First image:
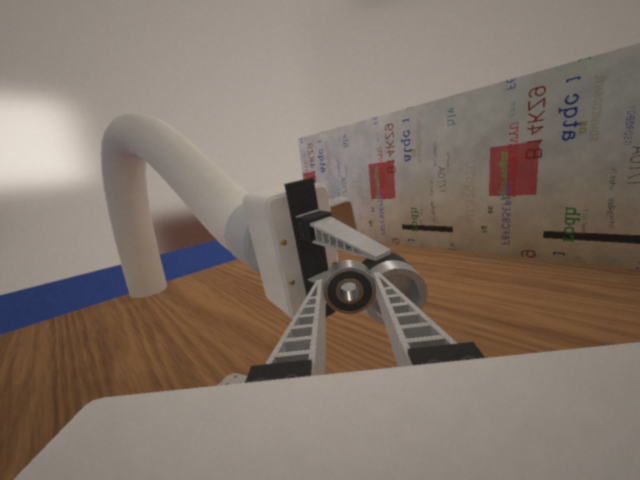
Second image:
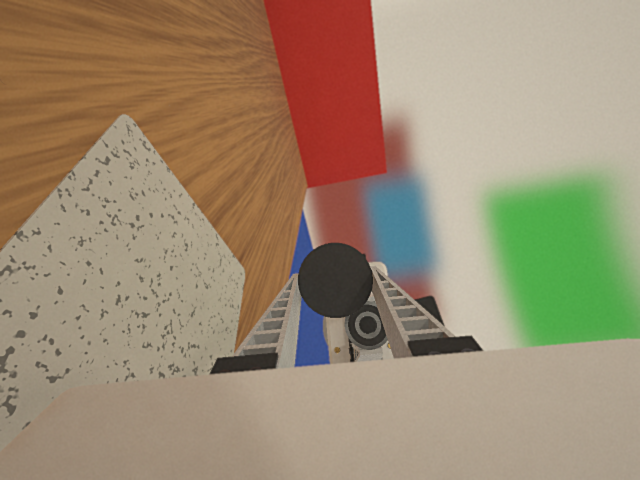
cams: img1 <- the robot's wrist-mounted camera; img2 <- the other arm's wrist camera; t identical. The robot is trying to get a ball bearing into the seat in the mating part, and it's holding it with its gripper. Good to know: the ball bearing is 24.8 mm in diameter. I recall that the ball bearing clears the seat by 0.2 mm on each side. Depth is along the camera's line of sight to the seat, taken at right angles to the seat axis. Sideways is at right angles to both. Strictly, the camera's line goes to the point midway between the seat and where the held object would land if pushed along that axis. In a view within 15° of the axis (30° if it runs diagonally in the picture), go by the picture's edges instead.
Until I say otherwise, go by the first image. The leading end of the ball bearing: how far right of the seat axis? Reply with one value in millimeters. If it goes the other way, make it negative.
-17.7
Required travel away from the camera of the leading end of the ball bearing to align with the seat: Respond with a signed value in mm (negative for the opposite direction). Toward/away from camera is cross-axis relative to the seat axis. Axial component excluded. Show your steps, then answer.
Leading end at [348, 282], seat at [396, 298]
Gap along the axis ≈ 1.6 mm
Pushed straight in, it lands at [347, 281]
Its miss has a component of 37.5 px closer to the camera
Scale that way ≈ 1.69 px/mm
Offset = 37.5 / 1.69 = 22.2 mm
=> 22.2
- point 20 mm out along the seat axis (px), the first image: [411, 320]
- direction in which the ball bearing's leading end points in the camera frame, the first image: [0.03, -0.30, 0.95]
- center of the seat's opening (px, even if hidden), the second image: [335, 281]
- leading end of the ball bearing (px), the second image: [368, 324]
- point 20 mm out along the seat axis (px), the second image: [335, 282]
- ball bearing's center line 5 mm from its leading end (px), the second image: [367, 325]
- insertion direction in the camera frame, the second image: [-0.06, -0.19, -0.98]
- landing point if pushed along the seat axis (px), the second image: [368, 325]
